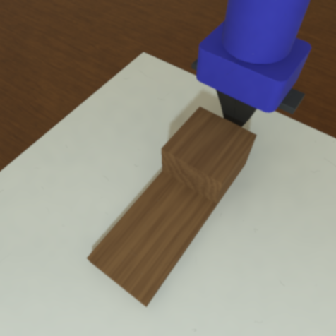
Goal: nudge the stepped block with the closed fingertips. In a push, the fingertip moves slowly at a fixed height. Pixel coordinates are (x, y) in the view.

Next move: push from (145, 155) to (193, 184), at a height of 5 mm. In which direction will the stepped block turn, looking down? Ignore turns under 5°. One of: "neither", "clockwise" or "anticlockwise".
neither
